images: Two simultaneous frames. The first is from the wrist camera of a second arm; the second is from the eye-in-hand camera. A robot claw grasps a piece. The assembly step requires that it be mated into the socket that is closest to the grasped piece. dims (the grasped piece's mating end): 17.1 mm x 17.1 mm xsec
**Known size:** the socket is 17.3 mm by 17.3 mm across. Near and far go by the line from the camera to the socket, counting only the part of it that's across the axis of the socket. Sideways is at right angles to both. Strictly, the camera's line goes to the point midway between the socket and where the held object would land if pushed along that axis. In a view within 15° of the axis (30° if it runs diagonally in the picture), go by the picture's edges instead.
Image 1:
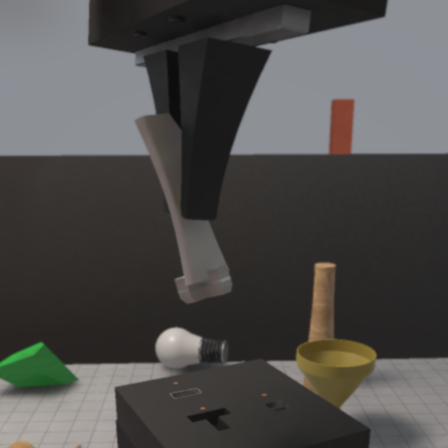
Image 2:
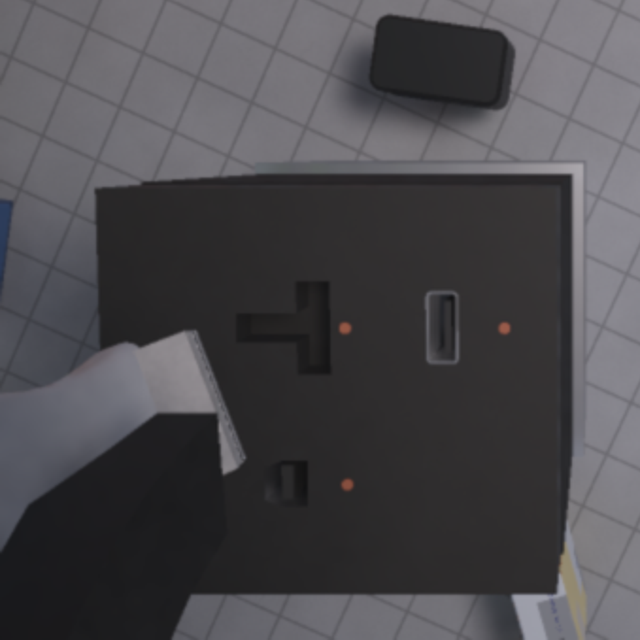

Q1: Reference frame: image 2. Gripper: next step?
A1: Swing the piece's tail end 19° to the far side, pivoting on its tip. Turn it 21° clockwise, as seen from its tail end. Move the piece 2.3 mm toward the top of the picture and 1.6 mm to the far side. Then push it straight in.
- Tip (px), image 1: (213, 295)
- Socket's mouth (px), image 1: (214, 420)
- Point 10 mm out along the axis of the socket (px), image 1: (214, 397)
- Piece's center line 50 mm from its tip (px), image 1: (172, 163)
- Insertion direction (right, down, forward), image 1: [0.00, 0.94, 0.34]
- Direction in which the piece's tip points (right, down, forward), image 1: [0.29, 0.94, 0.17]
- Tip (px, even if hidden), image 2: (153, 420)
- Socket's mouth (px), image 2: (283, 327)
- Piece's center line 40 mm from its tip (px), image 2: (39, 479)
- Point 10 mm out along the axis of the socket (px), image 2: (261, 339)
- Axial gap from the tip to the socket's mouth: 50.7 mm
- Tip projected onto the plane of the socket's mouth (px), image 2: (297, 334)
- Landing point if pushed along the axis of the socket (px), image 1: (214, 417)
